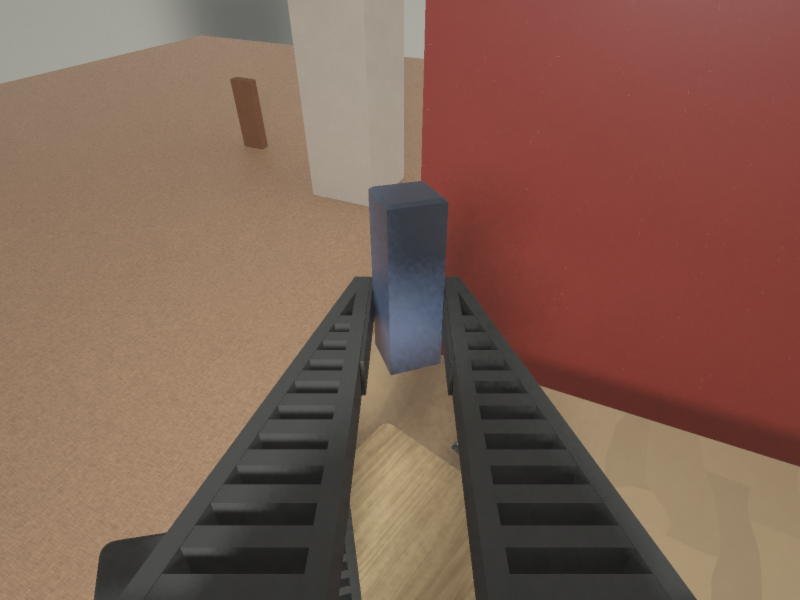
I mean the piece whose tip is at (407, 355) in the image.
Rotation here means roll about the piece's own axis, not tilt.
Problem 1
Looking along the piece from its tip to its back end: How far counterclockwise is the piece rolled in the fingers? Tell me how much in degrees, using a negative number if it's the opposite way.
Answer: -20
